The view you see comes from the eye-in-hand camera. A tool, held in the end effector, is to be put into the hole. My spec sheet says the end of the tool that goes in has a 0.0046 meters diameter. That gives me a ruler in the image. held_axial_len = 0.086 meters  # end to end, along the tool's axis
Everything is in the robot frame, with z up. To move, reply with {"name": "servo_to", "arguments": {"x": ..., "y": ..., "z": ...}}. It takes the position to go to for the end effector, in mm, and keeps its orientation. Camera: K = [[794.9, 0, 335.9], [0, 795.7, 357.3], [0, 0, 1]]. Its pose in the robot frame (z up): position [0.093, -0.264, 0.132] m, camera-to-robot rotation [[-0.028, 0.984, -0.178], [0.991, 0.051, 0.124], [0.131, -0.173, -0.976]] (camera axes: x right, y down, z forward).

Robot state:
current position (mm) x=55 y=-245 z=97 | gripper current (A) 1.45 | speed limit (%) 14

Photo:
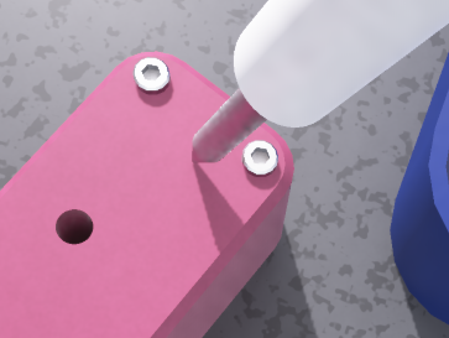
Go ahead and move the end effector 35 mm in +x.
{"name": "servo_to", "arguments": {"x": 90, "y": -245, "z": 97}}
